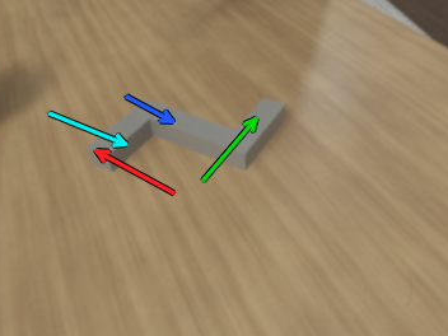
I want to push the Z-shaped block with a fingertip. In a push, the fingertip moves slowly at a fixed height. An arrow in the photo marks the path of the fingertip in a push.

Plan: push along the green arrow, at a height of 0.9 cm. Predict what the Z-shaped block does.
It slides, and turns counterclockwise by about 40° (seen from above).
